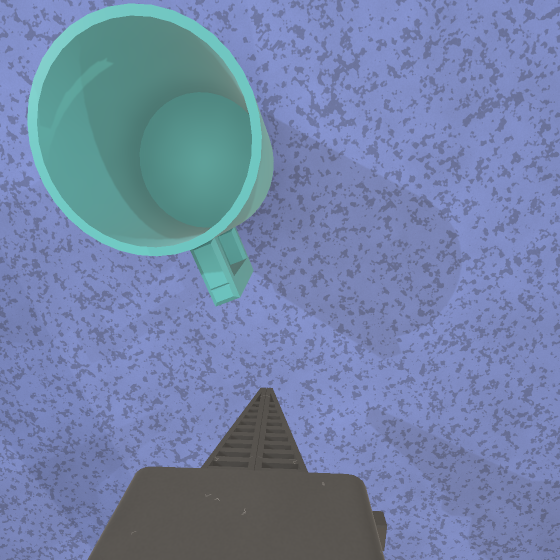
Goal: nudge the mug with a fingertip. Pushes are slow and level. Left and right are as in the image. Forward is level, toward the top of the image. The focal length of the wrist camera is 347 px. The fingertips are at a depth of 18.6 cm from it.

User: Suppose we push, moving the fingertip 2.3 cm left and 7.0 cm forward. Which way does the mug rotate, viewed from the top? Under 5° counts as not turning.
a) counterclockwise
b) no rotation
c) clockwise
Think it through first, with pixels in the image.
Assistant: The push goes from [266, 396] to [218, 267].
In the image, it goes mostly up.
The center of mass is at [191, 167]. Projected to the push's height, it's at [180, 164].
The push's line passes through the center of mass.
Pushing up, through the center of mass, slides it with almost no turn.
Answer: b

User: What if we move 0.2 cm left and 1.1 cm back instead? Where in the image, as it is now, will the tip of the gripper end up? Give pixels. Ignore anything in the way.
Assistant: [263, 413]

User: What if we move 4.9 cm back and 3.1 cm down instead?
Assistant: [270, 436]

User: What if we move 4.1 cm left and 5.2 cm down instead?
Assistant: [212, 352]
